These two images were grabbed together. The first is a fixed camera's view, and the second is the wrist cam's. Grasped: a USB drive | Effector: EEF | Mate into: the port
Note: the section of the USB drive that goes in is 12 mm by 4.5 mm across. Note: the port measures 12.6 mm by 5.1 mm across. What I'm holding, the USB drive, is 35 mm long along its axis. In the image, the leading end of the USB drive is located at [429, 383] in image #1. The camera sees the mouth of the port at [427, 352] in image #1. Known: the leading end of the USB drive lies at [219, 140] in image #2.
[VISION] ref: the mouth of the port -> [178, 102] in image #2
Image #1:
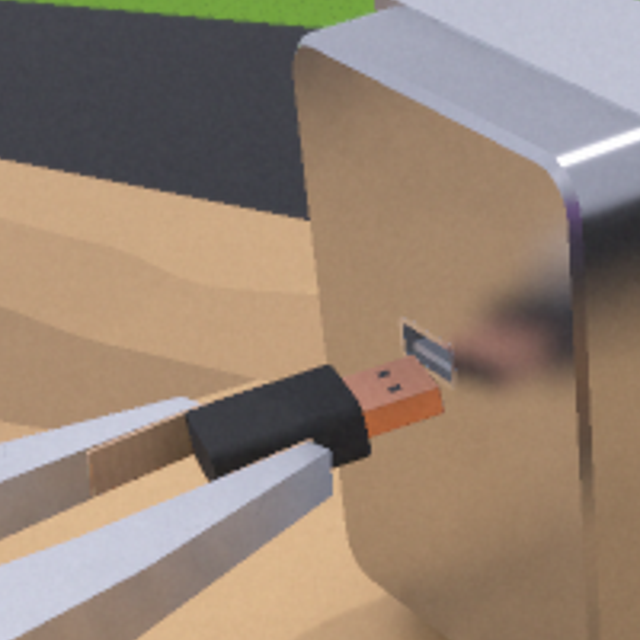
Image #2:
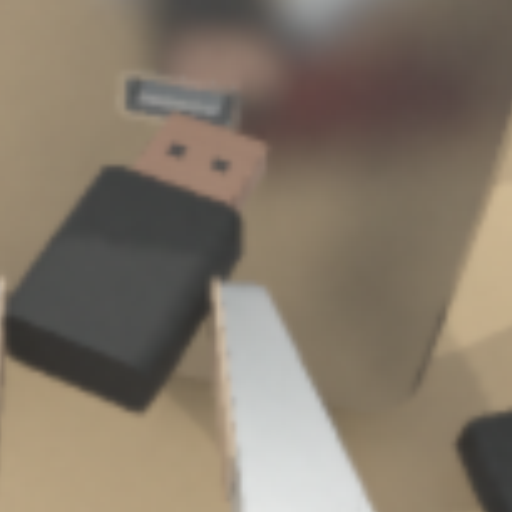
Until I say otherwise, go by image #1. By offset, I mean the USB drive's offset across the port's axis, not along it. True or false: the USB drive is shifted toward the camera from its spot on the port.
True

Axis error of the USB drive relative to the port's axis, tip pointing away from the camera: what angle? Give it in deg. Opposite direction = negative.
-15.4

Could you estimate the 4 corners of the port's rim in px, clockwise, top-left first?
[402, 322], [449, 351], [452, 383], [405, 353]

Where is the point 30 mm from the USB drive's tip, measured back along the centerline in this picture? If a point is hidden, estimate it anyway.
[232, 448]

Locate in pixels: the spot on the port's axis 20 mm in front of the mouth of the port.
[310, 396]

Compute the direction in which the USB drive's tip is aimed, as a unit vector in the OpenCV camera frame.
[0.93, -0.34, 0.14]

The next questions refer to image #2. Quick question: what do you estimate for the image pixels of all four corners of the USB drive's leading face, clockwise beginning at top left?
[172, 110], [268, 142], [266, 170], [172, 137]

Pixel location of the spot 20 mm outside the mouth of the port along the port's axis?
[142, 218]

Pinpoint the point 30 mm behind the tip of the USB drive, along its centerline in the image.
[93, 330]

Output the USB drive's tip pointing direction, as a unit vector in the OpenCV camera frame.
[0.47, -0.69, 0.55]

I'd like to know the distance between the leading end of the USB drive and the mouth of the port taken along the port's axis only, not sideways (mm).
3.4 mm

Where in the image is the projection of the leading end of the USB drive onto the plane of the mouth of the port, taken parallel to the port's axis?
[223, 122]

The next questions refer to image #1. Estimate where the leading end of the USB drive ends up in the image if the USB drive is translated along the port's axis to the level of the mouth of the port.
[449, 375]
